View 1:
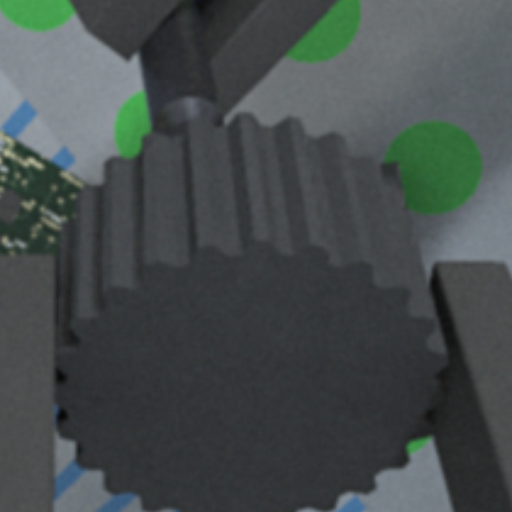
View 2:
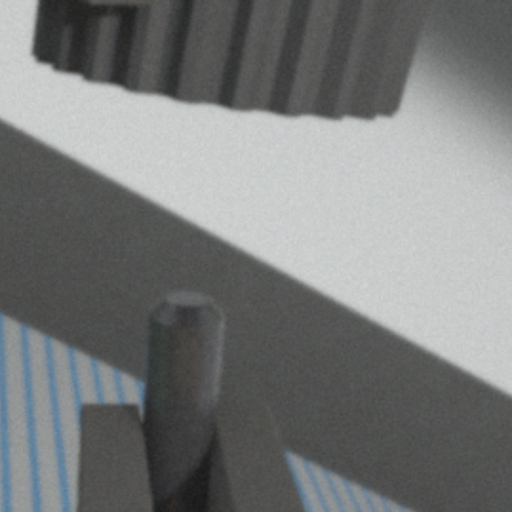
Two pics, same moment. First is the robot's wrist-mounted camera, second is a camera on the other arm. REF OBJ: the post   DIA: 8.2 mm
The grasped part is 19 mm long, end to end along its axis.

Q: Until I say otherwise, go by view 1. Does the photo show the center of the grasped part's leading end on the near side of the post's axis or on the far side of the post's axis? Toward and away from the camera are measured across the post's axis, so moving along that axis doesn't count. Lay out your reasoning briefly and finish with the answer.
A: View 1: leading end at [234, 263], post at [189, 136]
View 2: leading end at [212, 79], post at [187, 298]
Let g be the gap along the axis, d the offset away from view 1's camera, and s the offset to the right in view 1
s ≈ 1.8 mm
In view 1 it looks 12.9 mm out along the axis: 0.63 g + 0.77 d - 0.01 s = 12.9
In view 2 it looks 20.7 mm out along the axis: 0.95 g + 0.14 d - 0.29 s = 20.7
Solving: g = 22.6 mm, d = -1.7 mm
=> near side

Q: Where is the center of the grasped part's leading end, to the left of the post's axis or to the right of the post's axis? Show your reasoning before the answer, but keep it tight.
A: Leading end at [234, 263], post at [189, 136]
Gap along the axis ≈ 22.7 mm
Pushed straight on, it lands at [202, 120]
Its miss has a component of 16.2 px right
Scale that way ≈ 9.15 px/mm
Offset = 16.2 / 9.15 = 1.8 mm
=> right

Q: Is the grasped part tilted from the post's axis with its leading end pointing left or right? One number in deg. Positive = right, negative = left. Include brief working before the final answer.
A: Leading end at [234, 263]
10 mm back along its center line: [241, 331]
If it were straight, that would be at [250, 337]
The difference has a component of 7.7 px left
At about 10.84 px/mm, that's 7.7 / 10.84 = 0.7 mm
Its back end leans asin(0.7 / 10) = 4° that way, so its leading end points right
=> +4

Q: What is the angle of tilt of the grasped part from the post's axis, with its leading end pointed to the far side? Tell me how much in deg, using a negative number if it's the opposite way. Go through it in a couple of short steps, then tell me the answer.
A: If it were straight, the grasped part would be seen about 45° from end-on
It's seen about 39° from end-on
Its back end leans 45 - 39 = 6° to the near side, so its leading end points to the far side
=> +6
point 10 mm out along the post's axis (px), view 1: [202, 196]
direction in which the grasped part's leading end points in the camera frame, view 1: [0.00, -0.65, 0.76]
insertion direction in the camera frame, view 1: [-0.09, -0.71, 0.69]
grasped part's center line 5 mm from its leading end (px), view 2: [222, 23]
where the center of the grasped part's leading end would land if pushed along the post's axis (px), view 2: [194, 306]

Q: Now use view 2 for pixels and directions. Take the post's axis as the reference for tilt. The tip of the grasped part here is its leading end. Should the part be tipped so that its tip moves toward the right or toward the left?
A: Its tip should move toward the right.

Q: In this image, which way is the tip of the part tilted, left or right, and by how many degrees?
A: Left, 7 degrees
